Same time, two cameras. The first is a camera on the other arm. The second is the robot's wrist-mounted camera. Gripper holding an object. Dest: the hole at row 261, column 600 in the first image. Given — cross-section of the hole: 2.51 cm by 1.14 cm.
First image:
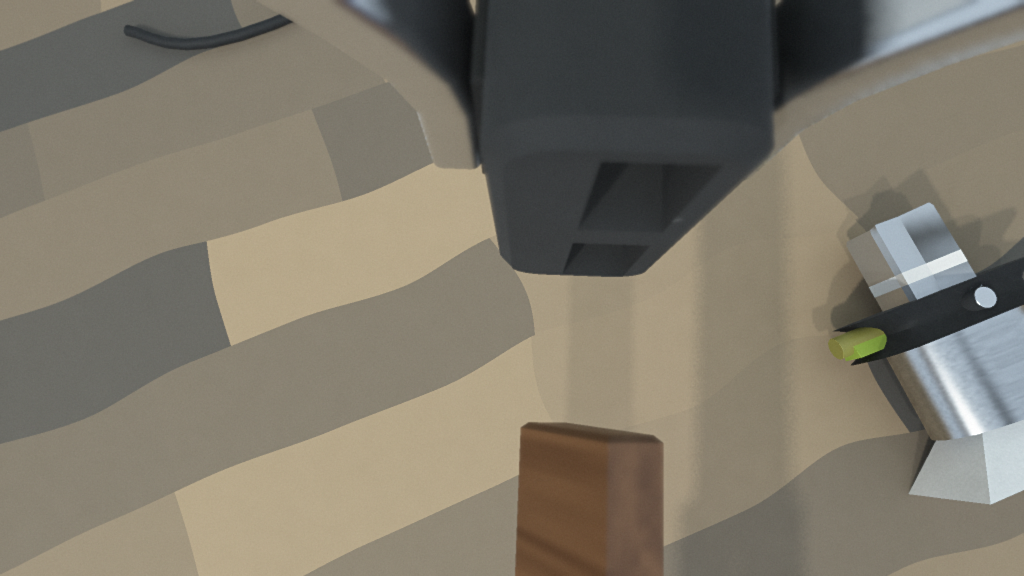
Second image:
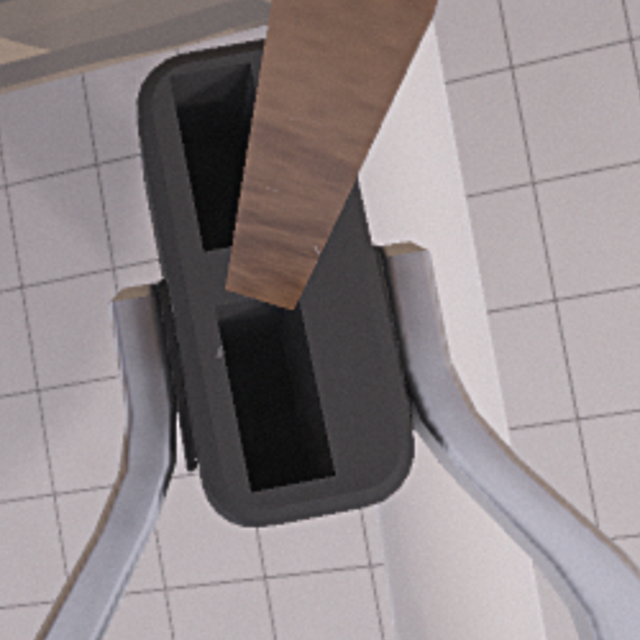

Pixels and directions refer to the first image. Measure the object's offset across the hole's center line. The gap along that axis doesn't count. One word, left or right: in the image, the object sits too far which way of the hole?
left

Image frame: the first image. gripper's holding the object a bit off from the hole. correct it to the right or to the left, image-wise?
to the right

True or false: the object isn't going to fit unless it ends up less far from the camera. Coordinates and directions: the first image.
False

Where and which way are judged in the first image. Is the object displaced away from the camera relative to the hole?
No
